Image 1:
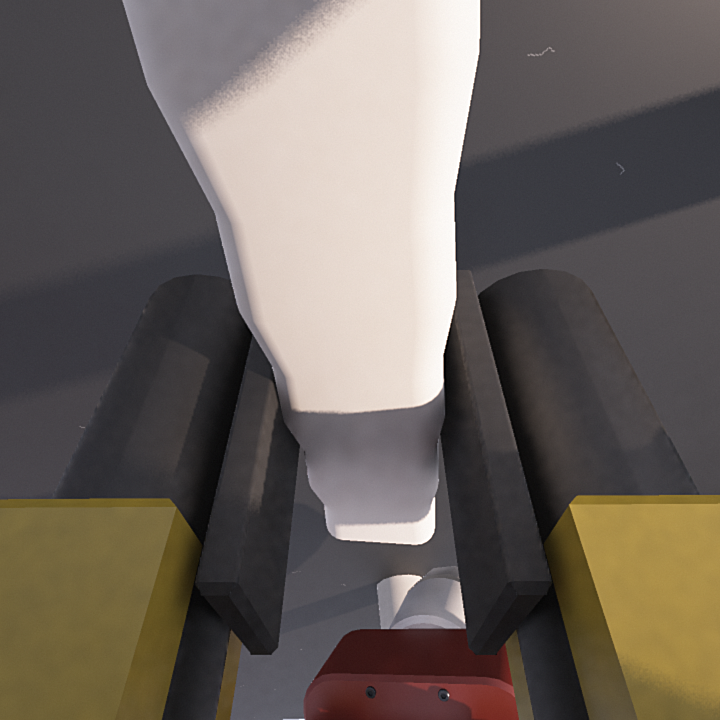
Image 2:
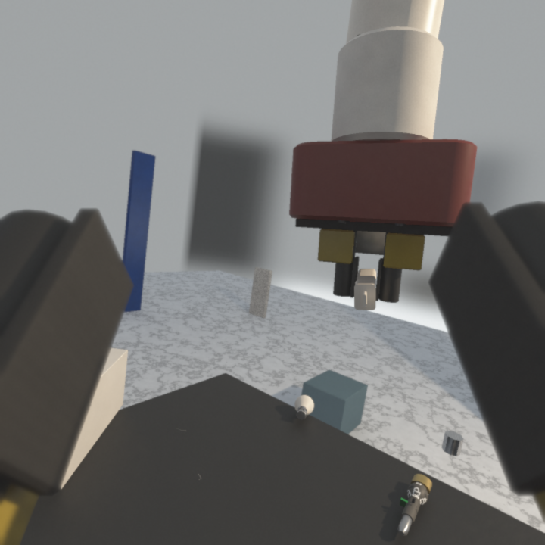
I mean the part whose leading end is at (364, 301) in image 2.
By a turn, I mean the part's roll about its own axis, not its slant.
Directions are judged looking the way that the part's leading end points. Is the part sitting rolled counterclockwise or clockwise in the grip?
Clockwise
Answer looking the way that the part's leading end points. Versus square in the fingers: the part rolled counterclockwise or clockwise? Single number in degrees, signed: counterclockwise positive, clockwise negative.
-5
